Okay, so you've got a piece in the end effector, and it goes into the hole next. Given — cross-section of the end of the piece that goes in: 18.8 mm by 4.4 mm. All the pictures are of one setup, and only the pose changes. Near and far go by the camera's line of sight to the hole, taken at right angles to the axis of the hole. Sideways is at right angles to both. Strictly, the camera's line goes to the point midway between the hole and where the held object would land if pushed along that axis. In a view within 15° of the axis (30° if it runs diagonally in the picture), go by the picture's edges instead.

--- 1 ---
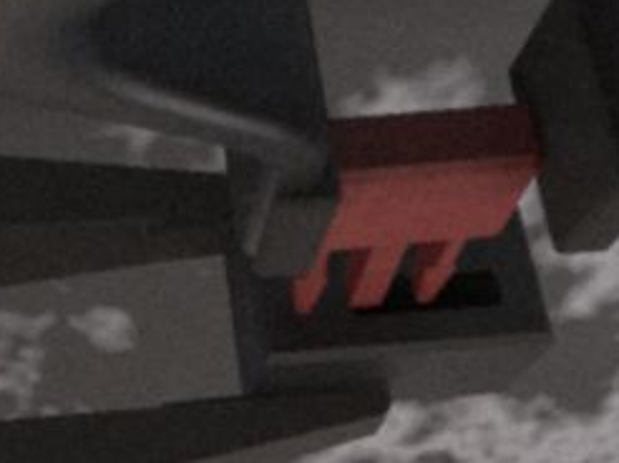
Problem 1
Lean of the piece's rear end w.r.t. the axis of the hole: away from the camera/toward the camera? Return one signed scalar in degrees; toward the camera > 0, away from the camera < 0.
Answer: 1
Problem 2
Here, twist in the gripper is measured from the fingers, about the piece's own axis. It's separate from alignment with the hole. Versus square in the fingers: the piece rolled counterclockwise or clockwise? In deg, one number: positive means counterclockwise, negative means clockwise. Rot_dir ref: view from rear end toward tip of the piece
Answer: 0
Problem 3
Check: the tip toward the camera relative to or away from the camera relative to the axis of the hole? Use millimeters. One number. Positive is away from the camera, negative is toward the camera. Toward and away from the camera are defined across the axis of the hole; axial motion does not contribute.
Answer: -5.3
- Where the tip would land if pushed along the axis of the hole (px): (357, 298)

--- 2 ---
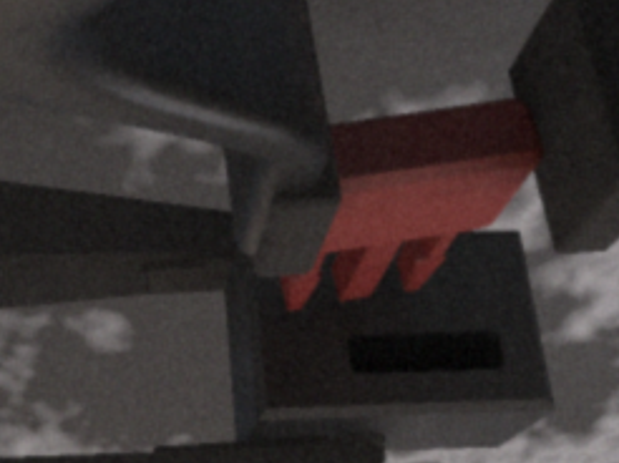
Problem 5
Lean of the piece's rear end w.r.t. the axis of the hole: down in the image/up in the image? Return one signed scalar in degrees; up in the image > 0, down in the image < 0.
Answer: 0
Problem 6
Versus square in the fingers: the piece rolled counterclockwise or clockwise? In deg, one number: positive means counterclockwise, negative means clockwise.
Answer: 5
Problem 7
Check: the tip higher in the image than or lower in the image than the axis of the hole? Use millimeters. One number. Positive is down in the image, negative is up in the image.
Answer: -7.7
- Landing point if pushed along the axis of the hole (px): (344, 293)

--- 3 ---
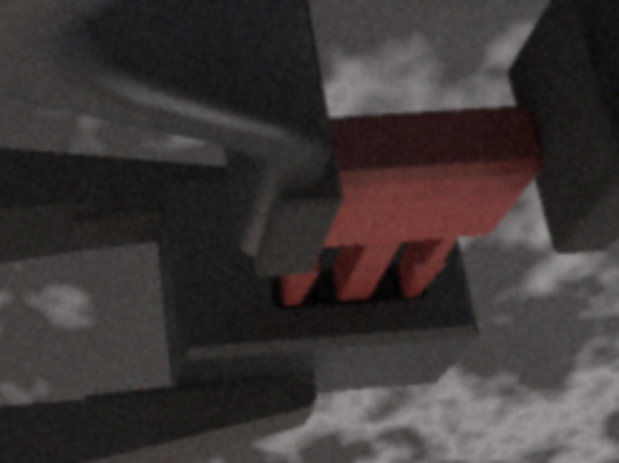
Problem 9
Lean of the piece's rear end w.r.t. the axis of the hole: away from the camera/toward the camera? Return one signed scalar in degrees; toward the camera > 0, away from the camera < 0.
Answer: 0
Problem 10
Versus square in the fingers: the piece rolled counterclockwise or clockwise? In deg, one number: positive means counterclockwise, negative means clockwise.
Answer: 0
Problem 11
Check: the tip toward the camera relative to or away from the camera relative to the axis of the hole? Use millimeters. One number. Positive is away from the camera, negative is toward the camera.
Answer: 0.0
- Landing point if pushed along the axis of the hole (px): (348, 285)

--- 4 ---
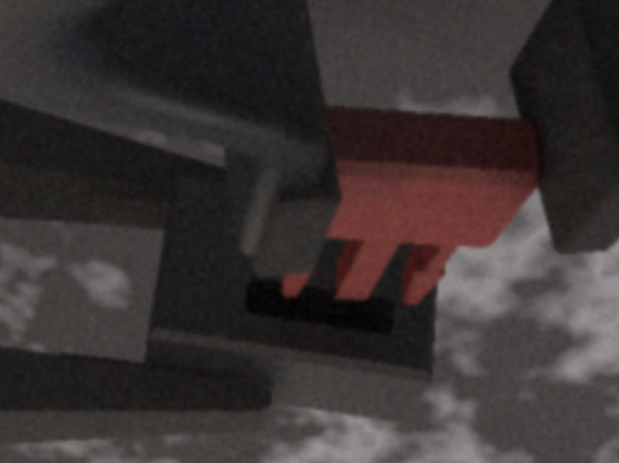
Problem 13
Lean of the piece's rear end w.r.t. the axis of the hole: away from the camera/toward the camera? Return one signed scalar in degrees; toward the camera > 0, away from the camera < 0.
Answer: 0
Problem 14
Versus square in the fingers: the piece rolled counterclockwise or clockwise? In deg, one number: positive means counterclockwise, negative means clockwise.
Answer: -9
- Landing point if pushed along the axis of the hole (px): (337, 306)

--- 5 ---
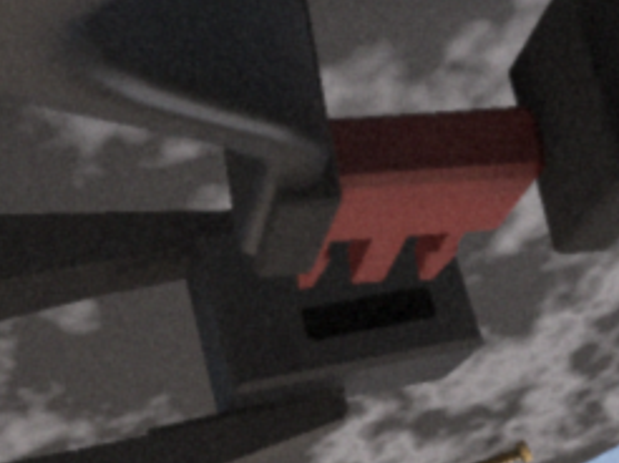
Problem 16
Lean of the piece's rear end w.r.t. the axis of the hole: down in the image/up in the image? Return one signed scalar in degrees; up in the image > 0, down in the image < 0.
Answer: -1
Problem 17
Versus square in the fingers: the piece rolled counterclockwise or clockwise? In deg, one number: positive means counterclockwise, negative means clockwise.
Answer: -2
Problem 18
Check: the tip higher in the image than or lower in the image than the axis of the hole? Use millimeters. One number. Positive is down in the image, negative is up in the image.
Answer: 0.7
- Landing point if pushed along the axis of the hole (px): (331, 316)
